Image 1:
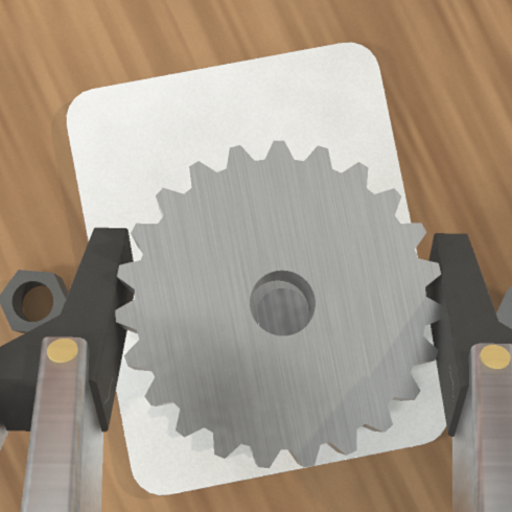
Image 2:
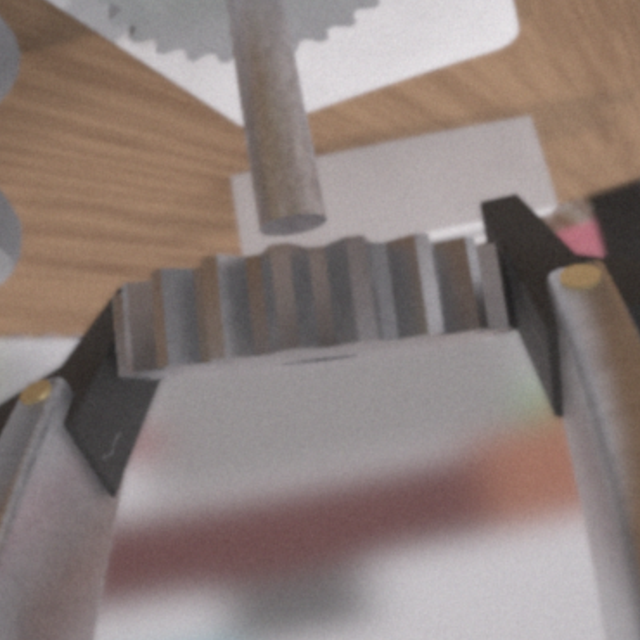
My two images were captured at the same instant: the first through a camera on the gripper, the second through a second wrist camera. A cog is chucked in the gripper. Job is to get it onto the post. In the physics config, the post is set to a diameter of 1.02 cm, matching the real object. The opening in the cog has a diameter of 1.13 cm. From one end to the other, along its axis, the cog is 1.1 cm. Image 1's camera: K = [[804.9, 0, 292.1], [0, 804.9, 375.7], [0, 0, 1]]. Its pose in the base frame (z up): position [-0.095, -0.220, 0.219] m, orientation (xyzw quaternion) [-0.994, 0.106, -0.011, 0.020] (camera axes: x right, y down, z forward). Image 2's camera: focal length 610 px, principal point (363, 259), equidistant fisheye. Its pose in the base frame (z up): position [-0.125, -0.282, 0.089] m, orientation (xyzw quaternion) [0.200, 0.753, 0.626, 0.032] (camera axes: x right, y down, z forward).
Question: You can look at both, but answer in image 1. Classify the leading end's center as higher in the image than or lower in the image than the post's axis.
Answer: lower
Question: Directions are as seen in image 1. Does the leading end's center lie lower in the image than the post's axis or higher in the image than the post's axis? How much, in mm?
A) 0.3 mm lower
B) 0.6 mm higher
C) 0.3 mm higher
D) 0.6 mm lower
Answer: D
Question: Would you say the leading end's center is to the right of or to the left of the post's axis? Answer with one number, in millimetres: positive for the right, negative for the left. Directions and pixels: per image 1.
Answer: -0.9
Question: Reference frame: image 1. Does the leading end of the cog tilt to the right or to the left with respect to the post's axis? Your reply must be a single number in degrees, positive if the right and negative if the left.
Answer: -4.2
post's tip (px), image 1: (282, 314)
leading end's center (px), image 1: (278, 311)
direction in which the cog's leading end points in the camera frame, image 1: [-0.09, 0.05, 0.99]
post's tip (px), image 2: (293, 225)
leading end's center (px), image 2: (310, 287)
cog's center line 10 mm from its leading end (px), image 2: (318, 355)
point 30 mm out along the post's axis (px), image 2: (332, 426)
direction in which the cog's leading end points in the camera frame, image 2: [-0.13, -0.97, 0.20]
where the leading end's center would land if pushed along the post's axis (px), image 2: (298, 222)
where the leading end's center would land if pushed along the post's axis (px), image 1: (278, 317)
